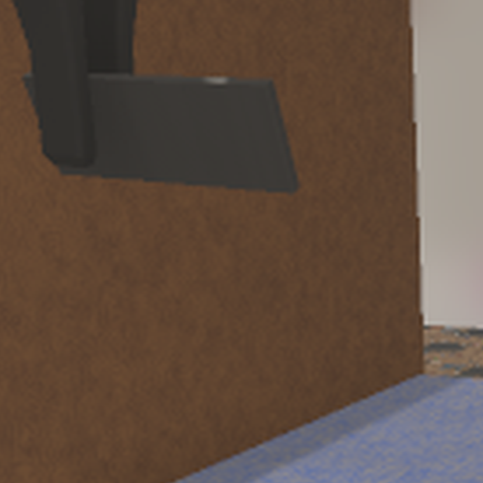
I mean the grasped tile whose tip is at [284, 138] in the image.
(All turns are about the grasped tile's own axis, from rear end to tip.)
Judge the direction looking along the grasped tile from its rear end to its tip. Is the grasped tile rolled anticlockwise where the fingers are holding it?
No
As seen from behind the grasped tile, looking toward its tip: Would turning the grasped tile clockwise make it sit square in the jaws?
No
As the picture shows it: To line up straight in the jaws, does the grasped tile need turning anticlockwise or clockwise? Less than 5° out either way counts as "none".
Clockwise
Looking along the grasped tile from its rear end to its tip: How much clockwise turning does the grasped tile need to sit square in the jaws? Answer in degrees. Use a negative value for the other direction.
-20
